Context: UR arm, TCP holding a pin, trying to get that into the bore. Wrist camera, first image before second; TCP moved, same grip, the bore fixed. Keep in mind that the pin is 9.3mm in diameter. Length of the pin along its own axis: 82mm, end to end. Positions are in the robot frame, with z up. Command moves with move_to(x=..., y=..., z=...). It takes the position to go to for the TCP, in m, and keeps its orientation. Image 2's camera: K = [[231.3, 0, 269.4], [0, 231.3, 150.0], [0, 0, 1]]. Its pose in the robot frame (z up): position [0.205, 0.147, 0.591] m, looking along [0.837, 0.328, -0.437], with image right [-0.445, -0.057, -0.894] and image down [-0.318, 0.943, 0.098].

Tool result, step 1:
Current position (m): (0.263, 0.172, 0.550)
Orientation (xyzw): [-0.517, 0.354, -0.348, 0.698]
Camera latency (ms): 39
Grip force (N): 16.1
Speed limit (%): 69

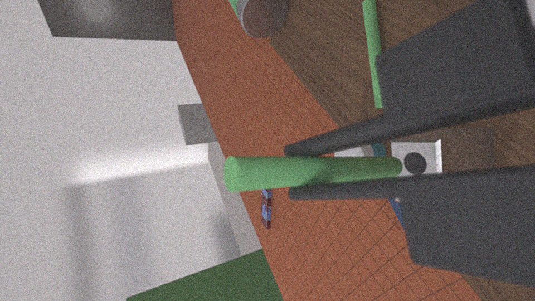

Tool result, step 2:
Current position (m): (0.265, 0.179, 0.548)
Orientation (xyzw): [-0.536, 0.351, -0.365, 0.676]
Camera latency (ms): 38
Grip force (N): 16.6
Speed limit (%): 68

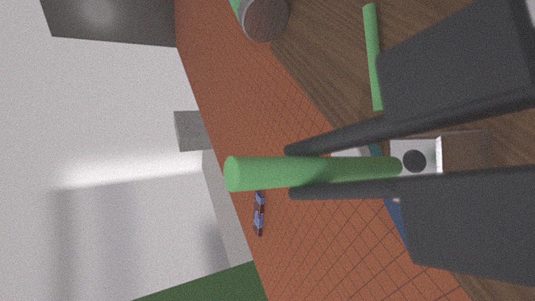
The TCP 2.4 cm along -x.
move_to(x=0.241, y=0.179, z=0.548)

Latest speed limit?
68%

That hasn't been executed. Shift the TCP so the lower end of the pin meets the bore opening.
move_to(x=0.266, y=0.179, z=0.531)

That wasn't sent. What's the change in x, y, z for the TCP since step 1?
(0.002, 0.007, -0.002)
